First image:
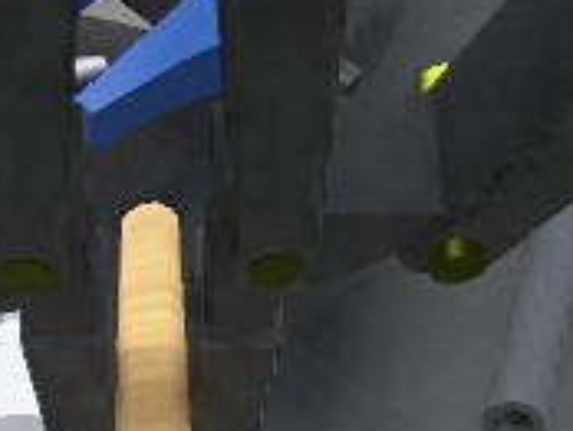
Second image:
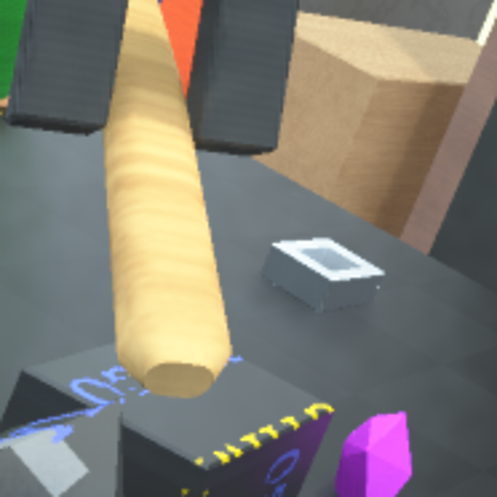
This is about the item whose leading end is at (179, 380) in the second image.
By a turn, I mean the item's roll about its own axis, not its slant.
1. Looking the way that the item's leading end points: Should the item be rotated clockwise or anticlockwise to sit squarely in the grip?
Clockwise
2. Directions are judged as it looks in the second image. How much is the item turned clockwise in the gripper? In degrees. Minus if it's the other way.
8
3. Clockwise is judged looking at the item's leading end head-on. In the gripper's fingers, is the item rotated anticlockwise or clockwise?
Clockwise
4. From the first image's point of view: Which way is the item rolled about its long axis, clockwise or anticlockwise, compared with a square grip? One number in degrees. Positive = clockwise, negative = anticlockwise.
-8
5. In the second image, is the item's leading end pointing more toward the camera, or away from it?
Toward
